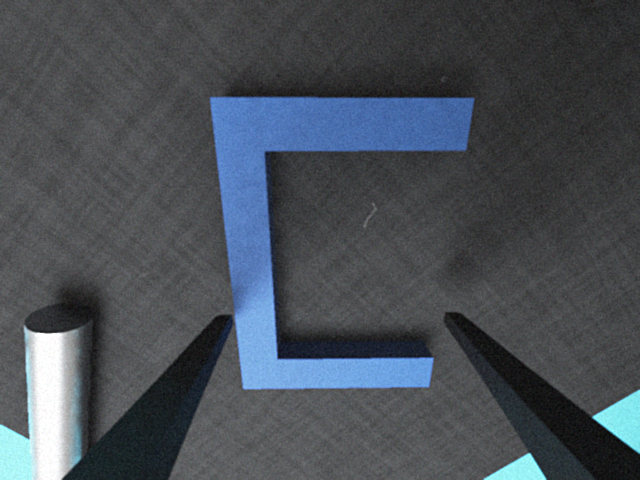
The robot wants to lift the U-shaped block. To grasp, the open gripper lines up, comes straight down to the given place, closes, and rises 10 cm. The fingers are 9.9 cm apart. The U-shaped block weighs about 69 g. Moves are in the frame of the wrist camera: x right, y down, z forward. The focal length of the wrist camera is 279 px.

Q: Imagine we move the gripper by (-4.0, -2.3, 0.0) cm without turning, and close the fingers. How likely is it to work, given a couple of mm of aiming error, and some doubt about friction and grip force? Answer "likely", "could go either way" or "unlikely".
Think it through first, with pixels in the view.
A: Open fingertips: (145, 269) and (358, 267)
Their height above the table: 1.0 cm
Way in: clear.
The fingers overlap it by 0.4 cm from their tips.
Width at the pads: 1.8 cm
Once gripped, the pads press on it head-on.
Weight: about 69 g
Center of mass: (309, 262), 2.7 cm horizontally from the middle of where it's gripped
The pads can hold that.
Answer: likely
